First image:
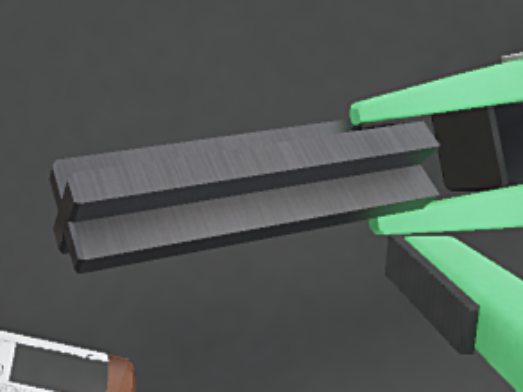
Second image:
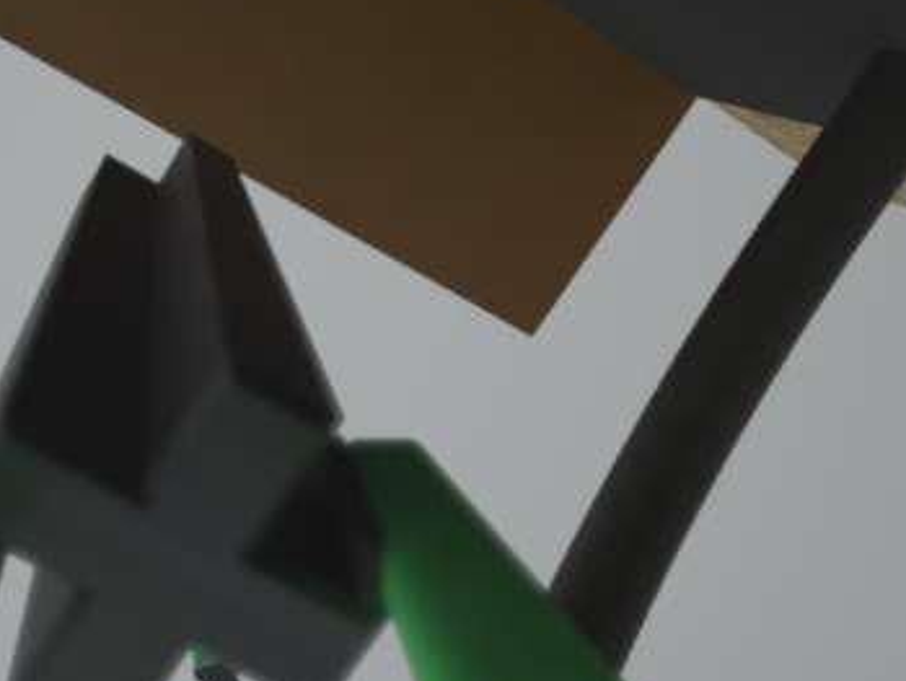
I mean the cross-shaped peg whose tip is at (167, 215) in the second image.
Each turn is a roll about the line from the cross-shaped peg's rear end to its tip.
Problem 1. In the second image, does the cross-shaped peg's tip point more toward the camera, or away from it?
Away

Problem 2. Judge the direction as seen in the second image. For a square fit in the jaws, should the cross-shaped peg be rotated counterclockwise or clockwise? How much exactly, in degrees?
Counterclockwise, 31 deg

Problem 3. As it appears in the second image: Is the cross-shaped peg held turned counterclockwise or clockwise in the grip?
Clockwise
